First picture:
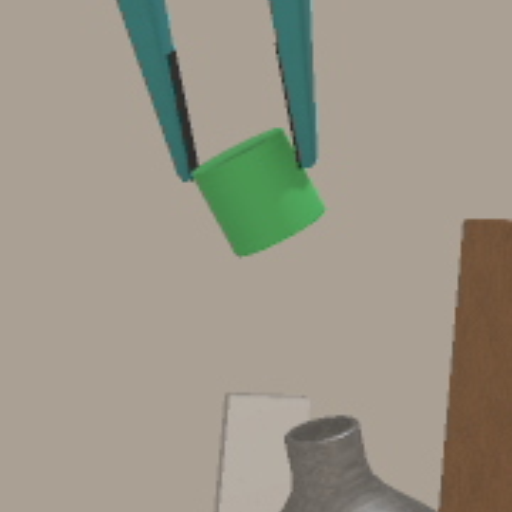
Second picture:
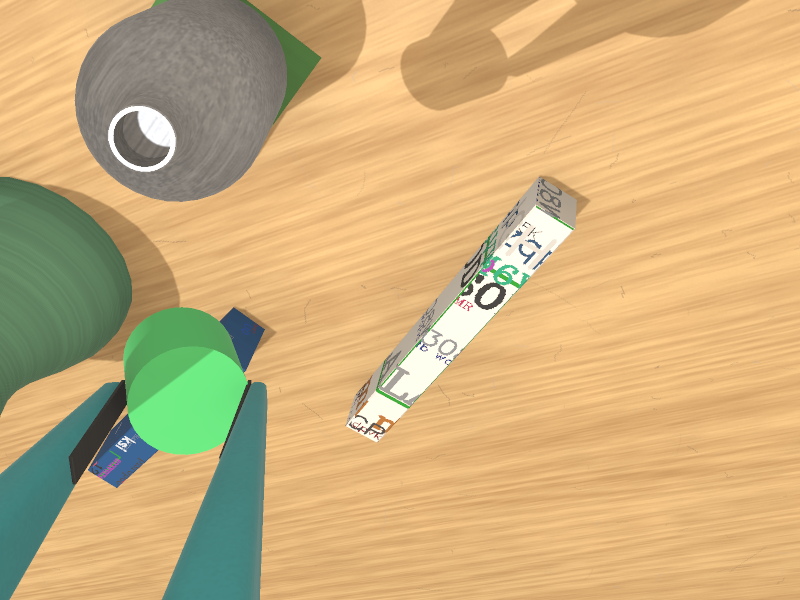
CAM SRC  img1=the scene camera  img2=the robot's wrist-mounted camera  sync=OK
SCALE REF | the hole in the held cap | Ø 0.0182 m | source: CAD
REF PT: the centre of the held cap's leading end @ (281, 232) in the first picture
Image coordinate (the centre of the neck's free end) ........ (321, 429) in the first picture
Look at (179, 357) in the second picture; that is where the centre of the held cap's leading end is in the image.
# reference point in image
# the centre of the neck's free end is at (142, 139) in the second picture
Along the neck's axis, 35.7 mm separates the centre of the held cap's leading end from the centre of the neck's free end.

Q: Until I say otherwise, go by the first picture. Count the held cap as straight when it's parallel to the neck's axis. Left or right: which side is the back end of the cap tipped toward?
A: Left
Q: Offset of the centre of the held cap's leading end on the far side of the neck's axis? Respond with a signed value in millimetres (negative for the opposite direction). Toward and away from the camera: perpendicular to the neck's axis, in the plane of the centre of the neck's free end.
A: 41
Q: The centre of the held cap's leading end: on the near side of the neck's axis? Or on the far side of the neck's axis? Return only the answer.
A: far side
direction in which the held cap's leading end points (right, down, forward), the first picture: [0.42, 0.88, 0.23]
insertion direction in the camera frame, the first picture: [0.14, 0.97, 0.21]
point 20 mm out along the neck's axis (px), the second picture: (119, 161)
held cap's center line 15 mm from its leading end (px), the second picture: (186, 386)
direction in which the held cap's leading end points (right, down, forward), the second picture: [-0.31, -0.34, 0.89]
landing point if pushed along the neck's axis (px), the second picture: (207, 292)
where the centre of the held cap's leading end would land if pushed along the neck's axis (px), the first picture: (310, 377)
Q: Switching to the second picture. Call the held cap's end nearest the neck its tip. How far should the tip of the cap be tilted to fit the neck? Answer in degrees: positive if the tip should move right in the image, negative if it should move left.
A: +17°
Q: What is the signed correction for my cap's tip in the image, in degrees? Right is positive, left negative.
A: 17°
